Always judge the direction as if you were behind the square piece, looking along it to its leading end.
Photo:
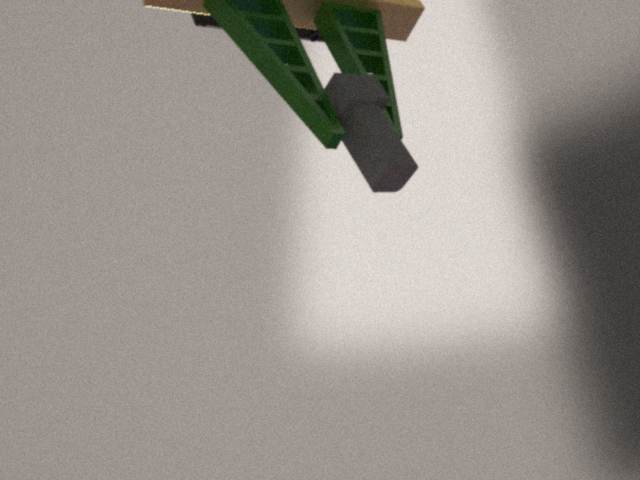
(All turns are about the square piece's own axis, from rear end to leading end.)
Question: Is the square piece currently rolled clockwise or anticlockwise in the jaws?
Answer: Anticlockwise
